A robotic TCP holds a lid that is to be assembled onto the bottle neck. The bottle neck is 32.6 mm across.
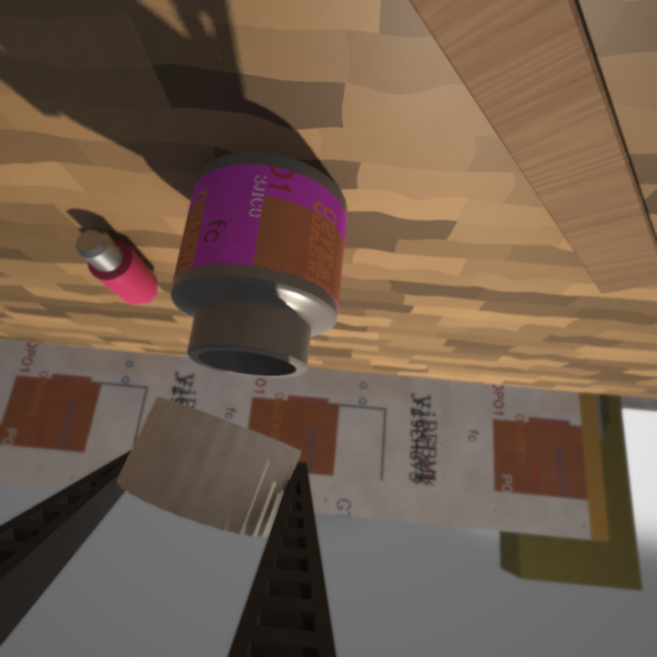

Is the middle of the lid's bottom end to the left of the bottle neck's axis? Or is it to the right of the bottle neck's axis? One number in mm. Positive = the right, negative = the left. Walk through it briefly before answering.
Leading end at (230, 424), bottle neck at (247, 364)
Gap along the axis ≈ 16.6 mm
Pushed straight on, it lands at (240, 363)
Its miss has a component of 7.3 px to the left
Scale that way ≈ 3.71 px/mm
Offset = 7.3 / 3.71 = 2.0 mm
=> -2.0
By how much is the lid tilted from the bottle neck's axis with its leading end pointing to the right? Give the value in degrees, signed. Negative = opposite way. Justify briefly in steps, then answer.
Leading end at (230, 424)
20 mm back along its center line: (198, 501)
If it were straight, that would be at (217, 506)
The difference has a component of 20.2 px to the left
At about 4.12 px/mm, that's 20.2 / 4.12 = 4.9 mm
Its rear end leans asin(4.9 / 20) = 14° that way, so its leading end points to the right
=> 14
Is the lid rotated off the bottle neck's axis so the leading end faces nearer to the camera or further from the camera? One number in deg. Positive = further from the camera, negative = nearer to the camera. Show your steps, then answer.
If it were straight, the lid would be seen about 85° from end-on
It's seen about 88° from end-on
Its rear end leans 88 - 85 = 3° further from the camera, so its leading end points nearer to the camera
=> -3
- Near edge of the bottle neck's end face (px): (250, 350)
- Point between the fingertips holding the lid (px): (220, 462)
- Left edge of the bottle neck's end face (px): (189, 356)
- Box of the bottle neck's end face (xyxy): [189, 347, 304, 377]
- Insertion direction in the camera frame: [0.09, -0.95, 0.31]
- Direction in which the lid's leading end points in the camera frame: [0.34, -0.90, 0.29]
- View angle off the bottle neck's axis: 77 degrees
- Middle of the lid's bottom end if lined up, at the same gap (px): (238, 425)
